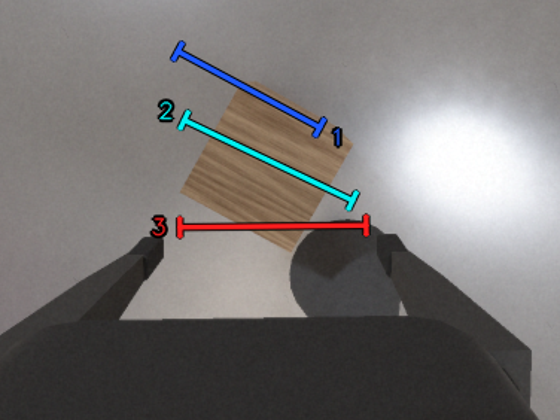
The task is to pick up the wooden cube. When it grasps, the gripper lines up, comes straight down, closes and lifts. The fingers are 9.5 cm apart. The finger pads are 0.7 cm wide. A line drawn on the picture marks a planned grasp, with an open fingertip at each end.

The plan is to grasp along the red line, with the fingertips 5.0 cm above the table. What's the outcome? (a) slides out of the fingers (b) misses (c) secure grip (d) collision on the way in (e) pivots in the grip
a
